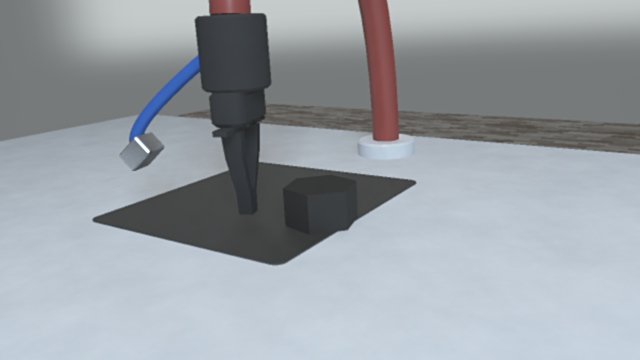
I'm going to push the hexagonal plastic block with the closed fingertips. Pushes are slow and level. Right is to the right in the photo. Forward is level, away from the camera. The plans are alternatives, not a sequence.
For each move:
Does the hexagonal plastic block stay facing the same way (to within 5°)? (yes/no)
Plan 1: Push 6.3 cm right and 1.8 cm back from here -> yes
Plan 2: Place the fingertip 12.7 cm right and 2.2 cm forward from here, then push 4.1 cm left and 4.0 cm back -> yes
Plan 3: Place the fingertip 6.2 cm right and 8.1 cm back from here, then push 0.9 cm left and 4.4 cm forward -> no
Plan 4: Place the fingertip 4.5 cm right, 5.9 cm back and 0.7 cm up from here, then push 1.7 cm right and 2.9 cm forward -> no
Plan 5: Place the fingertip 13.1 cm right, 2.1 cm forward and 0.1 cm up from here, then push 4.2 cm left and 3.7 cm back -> yes
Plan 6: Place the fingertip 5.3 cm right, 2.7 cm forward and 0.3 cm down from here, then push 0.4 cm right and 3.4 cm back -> no
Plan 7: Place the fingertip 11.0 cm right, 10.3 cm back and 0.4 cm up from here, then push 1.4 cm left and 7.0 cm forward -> no
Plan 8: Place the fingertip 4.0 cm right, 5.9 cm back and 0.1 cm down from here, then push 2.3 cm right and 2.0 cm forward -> yes
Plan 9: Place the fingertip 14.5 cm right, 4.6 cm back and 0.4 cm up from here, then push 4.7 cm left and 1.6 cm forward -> yes
